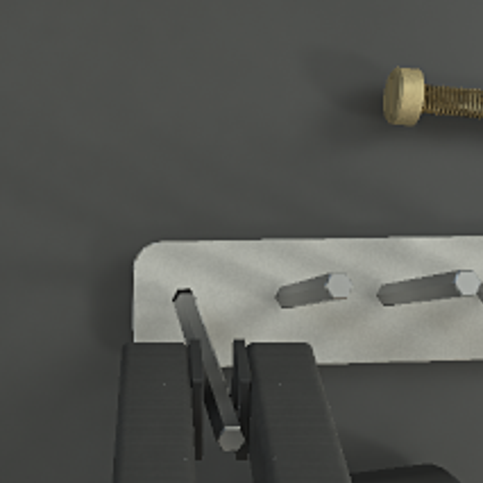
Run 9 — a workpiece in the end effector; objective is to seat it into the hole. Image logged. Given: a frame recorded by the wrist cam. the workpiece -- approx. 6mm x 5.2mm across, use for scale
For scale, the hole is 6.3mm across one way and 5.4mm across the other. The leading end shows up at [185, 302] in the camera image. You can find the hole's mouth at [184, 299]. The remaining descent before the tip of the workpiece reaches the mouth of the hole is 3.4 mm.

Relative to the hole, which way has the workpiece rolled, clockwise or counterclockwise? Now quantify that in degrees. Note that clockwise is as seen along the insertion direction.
2 degrees clockwise

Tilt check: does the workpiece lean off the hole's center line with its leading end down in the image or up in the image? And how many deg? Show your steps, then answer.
Leading end at [185, 302]
50 mm back along its center line: [223, 417]
If it were straight, that would be at [210, 292]
The difference has a component of 124.9 px down in the image
At about 5.32 px/mm, that's 124.9 / 5.32 = 23.5 mm
Its rear end leans asin(23.5 / 50) = 28° that way, so its leading end points up in the image
Final answer: 28 degrees up
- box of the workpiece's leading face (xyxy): [173, 293, 196, 312]
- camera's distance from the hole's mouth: 22.8 cm
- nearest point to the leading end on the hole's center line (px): [185, 298]
